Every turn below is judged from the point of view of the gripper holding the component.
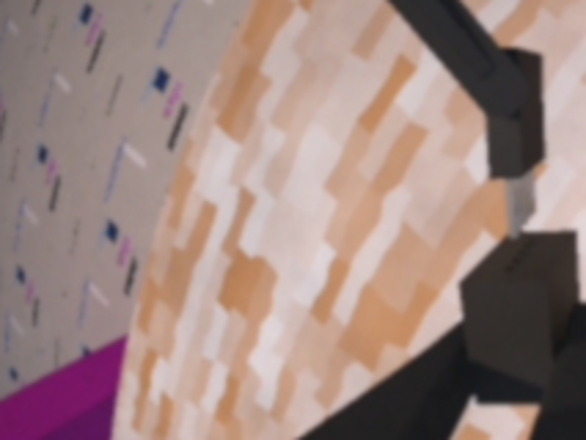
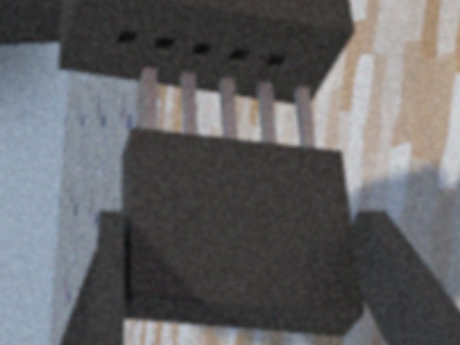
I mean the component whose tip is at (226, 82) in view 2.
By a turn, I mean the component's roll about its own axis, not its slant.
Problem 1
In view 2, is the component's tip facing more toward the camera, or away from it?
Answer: away
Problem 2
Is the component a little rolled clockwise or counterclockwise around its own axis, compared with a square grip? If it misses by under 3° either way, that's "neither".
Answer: clockwise
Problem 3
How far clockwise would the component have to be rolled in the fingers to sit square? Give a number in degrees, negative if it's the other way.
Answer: -10
